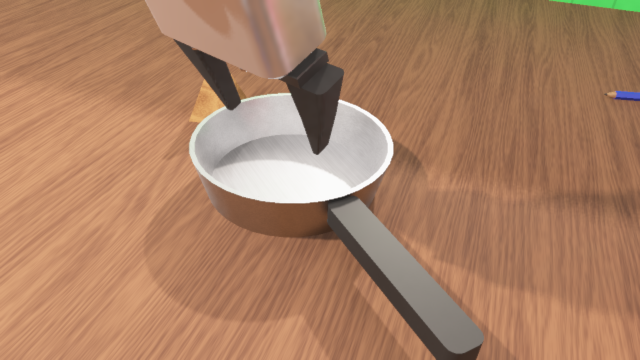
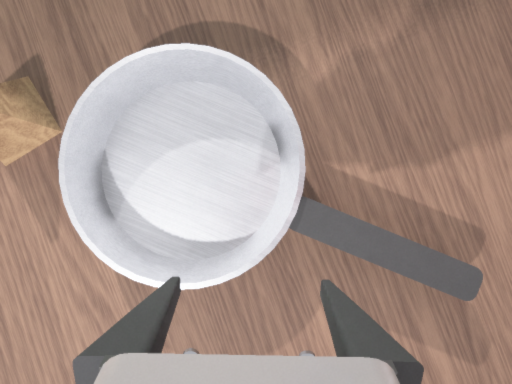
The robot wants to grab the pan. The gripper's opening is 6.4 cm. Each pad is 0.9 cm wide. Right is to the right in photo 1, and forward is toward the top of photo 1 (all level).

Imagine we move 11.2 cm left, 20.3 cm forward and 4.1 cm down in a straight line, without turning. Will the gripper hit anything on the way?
No
